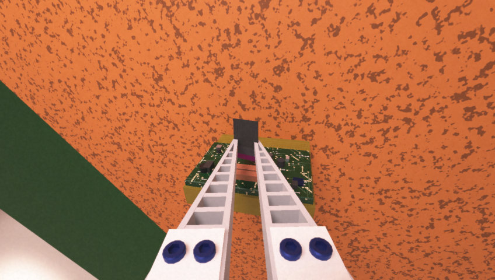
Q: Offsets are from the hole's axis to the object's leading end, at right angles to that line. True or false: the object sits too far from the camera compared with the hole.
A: True
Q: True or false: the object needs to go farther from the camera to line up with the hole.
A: False
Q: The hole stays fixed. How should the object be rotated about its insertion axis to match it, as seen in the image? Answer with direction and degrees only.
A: counterclockwise 12.8 degrees
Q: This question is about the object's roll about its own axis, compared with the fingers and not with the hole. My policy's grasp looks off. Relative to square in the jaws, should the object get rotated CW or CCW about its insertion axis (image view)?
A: CCW
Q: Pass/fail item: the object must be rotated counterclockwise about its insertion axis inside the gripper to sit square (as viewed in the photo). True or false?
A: True
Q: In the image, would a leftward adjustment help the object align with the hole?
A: No
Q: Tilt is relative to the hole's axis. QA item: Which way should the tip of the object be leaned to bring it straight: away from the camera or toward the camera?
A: The tip should be leaned 7.0° away from the camera.
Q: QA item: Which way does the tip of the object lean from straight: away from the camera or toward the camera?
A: The tip leans 7.0° toward the camera.
